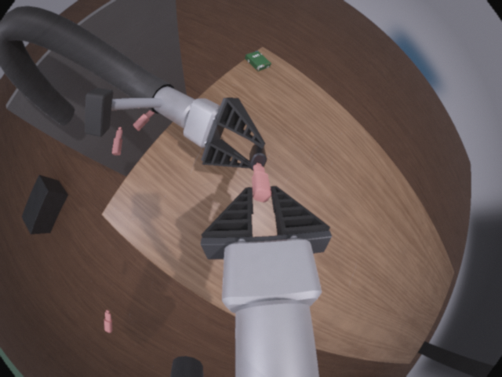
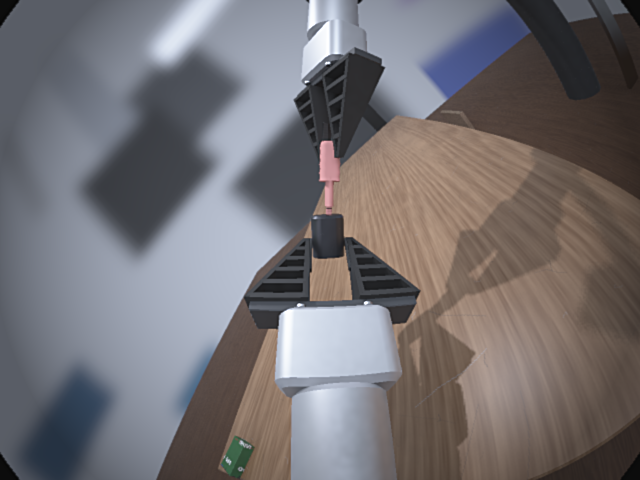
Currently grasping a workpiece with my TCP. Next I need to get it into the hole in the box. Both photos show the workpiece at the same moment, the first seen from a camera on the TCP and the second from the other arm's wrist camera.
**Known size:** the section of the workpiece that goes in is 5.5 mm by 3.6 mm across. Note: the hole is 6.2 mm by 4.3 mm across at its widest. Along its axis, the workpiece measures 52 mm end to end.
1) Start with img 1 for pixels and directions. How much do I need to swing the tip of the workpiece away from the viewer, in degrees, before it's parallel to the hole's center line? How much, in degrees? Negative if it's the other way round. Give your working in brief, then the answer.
Tip at (258, 164)
50 mm back along its center line: (262, 195)
If it were straight, that would be at (261, 191)
The difference has a component of 3.4 px away from the viewer
At about 0.89 px/mm, that's 3.4 / 0.89 = 3.8 mm
Its back end leans asin(3.8 / 50) = 4° that way, so its tip points toward the viewer
Final answer: 4
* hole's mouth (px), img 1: (258, 164)
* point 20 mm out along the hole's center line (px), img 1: (259, 173)
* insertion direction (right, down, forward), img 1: [-0.02, -0.58, 0.81]
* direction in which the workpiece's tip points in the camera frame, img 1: [-0.03, -0.64, 0.77]
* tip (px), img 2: (328, 214)
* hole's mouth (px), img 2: (328, 214)
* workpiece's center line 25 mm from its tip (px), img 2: (329, 179)
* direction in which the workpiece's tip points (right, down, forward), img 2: [-0.02, 0.98, 0.18]
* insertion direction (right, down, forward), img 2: [0.05, 0.98, 0.21]
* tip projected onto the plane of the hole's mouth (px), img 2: (328, 214)
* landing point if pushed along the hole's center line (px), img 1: (258, 164)
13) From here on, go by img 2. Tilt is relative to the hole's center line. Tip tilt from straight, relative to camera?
2° toward the camera.
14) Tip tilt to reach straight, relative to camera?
2° away from the camera.
